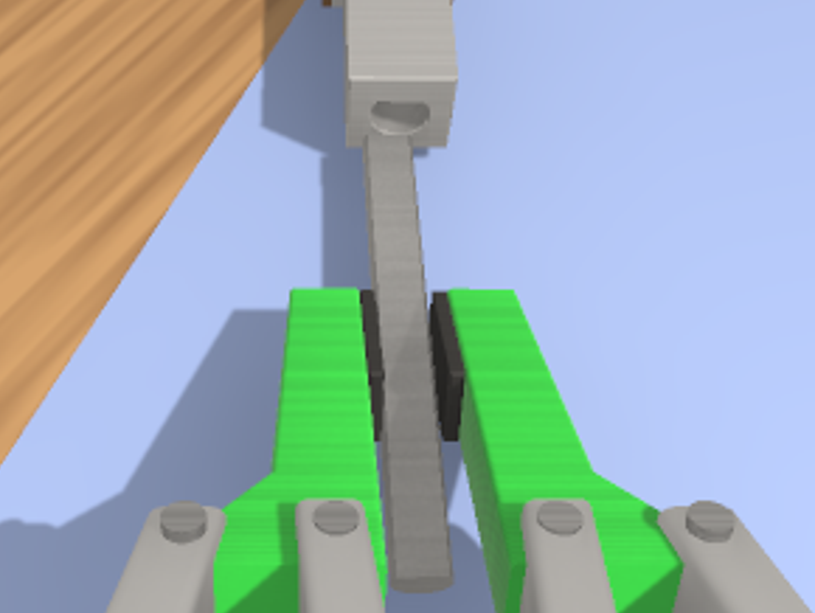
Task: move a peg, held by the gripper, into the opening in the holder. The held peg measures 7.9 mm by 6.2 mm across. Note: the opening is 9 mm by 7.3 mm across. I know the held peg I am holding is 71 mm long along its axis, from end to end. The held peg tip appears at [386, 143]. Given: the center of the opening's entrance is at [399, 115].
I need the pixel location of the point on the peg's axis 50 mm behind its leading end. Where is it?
[409, 429]
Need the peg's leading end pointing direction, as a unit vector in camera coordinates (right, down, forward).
[-0.02, -0.82, 0.57]
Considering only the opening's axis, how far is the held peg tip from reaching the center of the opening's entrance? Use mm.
2 mm
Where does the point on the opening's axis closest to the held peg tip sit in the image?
[400, 127]
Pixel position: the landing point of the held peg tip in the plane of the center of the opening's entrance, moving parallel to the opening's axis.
[386, 131]
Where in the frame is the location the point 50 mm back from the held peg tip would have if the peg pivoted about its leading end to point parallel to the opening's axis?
[399, 433]
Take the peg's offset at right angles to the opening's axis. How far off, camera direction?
4 mm too far from the camera.
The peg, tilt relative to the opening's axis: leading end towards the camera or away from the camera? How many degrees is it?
away, 1°
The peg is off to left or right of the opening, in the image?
Left
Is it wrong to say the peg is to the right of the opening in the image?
Yes
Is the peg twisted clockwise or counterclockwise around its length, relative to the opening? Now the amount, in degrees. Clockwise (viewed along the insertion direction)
clockwise, 1°
